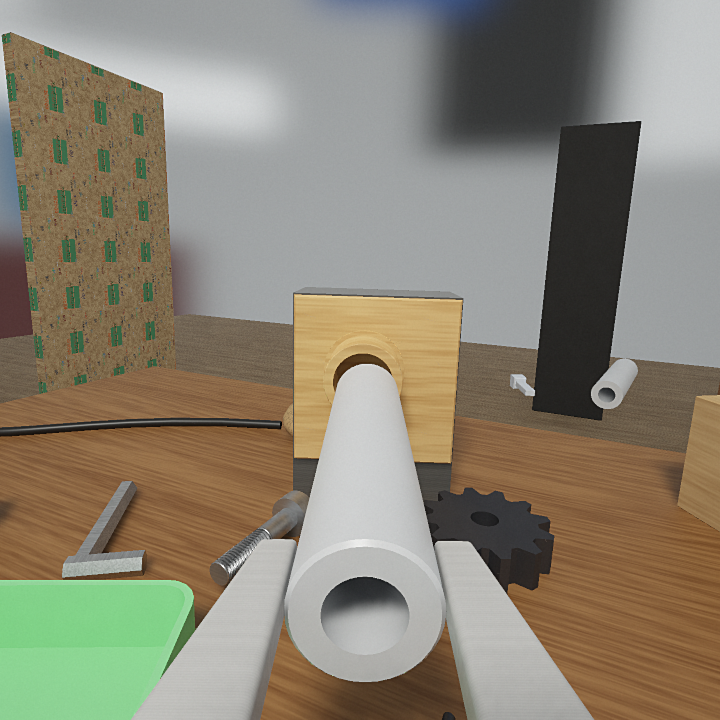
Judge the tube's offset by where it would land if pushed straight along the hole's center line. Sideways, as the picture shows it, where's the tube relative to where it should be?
Too far right
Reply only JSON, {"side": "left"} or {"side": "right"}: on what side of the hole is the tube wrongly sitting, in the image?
{"side": "right"}
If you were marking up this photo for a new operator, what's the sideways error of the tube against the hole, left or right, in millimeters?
Right, 2 mm
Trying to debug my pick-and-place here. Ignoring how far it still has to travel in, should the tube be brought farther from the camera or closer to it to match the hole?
Closer
